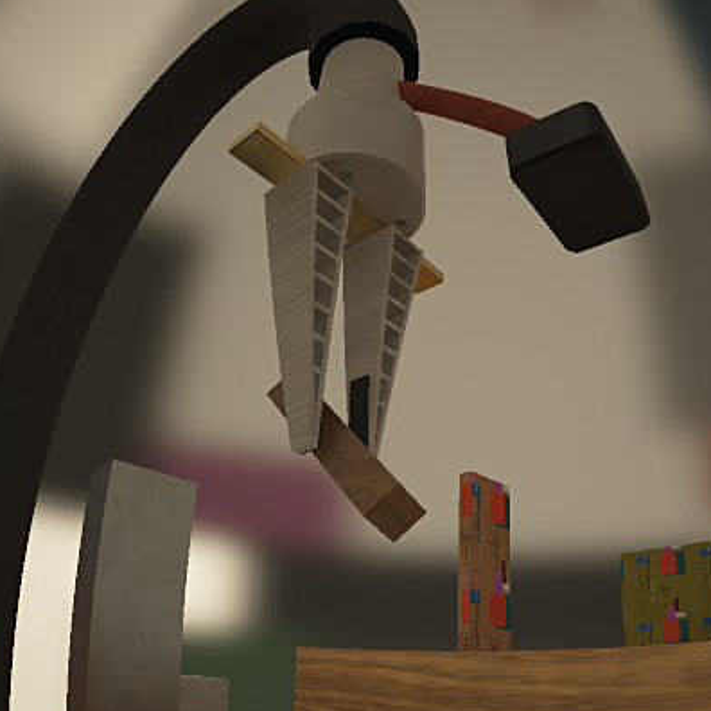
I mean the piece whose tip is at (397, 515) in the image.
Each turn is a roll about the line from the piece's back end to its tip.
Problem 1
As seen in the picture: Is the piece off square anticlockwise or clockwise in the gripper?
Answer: clockwise
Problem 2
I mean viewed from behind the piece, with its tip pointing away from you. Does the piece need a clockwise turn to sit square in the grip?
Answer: yes
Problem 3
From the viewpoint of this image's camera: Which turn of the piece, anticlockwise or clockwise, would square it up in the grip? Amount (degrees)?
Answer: anticlockwise, 16.7°
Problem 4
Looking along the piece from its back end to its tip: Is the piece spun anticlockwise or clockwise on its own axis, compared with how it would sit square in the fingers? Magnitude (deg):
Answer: anticlockwise, 16.7°
